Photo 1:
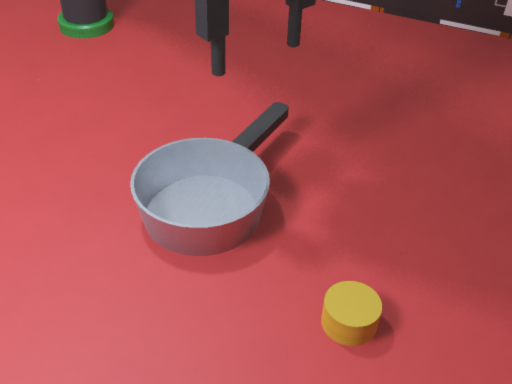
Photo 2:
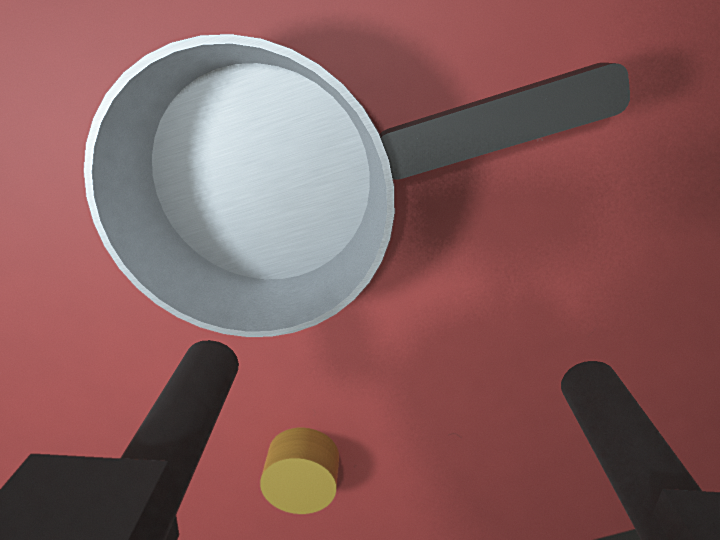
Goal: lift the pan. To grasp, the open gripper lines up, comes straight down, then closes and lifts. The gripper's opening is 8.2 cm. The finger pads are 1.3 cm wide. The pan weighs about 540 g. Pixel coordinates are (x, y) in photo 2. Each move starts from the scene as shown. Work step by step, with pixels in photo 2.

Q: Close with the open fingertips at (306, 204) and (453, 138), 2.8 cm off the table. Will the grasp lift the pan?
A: Way in: a finger hits the pan at (465, 150).
Answer: No.

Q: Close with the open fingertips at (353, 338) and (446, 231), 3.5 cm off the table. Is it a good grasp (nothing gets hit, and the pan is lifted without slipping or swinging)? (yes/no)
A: Way in: clear.
Between the pads: nothing. They close 1.2 cm to the side of it.
Answer: no
